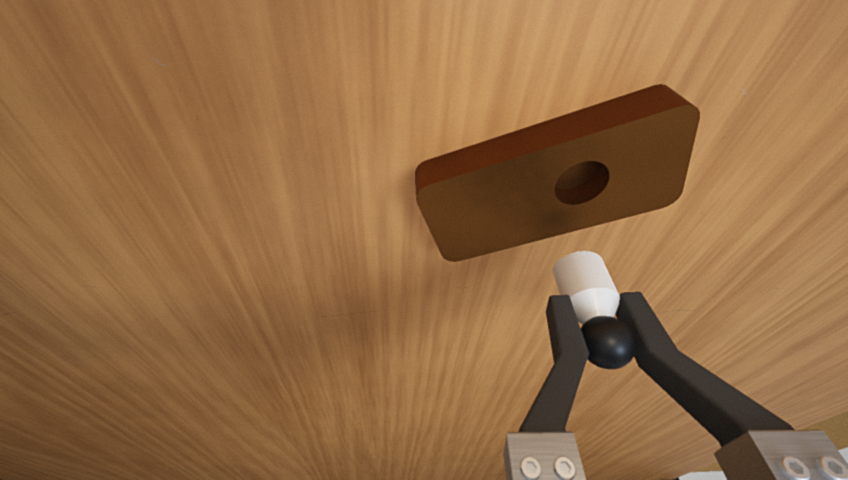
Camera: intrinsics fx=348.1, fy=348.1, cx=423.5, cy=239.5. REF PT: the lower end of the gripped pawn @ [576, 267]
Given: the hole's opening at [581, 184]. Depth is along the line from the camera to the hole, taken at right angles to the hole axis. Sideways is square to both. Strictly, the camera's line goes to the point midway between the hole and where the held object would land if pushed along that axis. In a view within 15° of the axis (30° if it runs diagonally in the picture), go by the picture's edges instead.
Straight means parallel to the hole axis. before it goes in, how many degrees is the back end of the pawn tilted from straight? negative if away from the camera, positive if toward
+3°

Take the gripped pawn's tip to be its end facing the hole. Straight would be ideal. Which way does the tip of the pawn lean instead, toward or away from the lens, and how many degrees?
Away from the lens, 3°

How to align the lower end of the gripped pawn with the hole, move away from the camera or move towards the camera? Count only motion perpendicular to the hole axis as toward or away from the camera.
Towards

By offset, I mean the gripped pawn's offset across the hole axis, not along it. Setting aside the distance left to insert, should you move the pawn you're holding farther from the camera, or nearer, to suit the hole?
Nearer
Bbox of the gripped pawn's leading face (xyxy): [553, 251, 600, 281]
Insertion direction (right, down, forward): [-0.05, -0.71, 0.71]
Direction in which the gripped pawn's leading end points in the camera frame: [0.03, -0.69, 0.72]
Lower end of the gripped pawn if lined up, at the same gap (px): [598, 211]
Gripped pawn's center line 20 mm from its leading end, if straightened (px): [596, 308]
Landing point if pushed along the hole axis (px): [564, 239]
